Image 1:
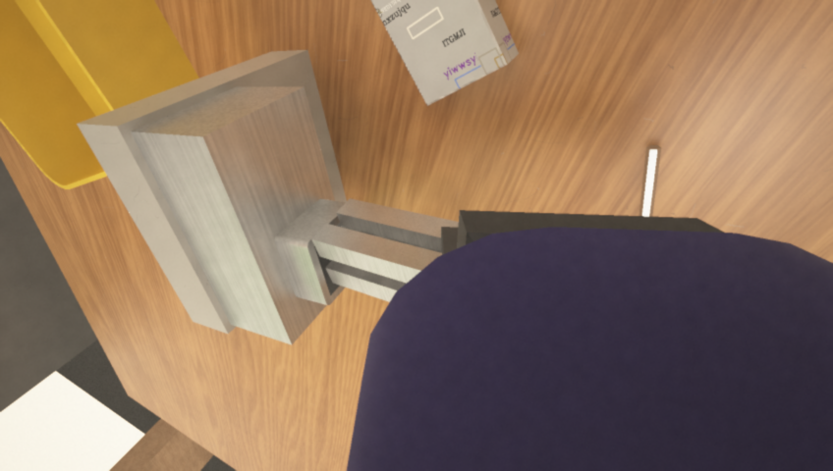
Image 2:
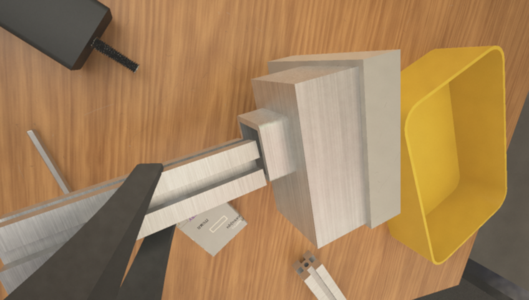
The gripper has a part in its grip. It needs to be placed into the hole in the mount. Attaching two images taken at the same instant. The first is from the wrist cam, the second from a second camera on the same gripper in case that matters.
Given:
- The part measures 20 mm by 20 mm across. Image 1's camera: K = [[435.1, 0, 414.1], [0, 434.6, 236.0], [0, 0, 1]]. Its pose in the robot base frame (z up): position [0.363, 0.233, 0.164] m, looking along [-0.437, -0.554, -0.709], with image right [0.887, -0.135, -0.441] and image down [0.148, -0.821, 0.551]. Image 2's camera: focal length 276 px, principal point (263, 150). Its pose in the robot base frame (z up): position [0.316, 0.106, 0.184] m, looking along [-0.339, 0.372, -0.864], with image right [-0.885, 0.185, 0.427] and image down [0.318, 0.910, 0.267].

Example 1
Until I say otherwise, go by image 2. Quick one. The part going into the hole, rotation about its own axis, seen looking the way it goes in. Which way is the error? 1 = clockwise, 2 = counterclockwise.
2
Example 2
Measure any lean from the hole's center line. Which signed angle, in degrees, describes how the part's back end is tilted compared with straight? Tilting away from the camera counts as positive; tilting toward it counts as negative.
-4°
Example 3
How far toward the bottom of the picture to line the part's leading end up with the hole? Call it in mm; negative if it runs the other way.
-5.3
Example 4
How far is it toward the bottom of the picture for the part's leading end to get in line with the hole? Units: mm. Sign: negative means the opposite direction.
-5.3
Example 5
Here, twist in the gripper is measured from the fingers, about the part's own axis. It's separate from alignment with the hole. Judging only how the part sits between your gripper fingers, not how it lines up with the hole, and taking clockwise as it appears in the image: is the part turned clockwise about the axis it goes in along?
No
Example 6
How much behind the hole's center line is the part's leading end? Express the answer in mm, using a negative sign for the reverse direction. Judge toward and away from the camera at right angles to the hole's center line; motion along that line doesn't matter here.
+2.1
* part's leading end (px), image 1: (341, 240)
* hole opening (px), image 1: (340, 253)
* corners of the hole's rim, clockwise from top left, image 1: (314, 246), (350, 212), (362, 259), (330, 296)
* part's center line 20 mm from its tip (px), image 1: (392, 254)
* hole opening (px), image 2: (252, 147)
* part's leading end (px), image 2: (251, 160)
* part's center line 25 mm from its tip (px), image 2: (199, 179)
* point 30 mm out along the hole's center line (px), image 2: (187, 170)
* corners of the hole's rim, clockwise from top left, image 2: (239, 121), (257, 130), (266, 175), (248, 160)
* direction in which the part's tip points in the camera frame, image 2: [0.86, -0.31, 0.41]
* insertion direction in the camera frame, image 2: [0.89, -0.32, 0.34]
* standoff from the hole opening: 1.8 mm
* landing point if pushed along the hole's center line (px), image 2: (255, 158)
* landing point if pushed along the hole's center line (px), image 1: (336, 240)
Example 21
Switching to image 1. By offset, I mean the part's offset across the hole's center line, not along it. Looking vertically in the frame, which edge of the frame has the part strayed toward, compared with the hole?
The top edge
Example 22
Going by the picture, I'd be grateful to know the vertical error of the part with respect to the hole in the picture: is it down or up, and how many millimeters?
Up, 4.2 mm
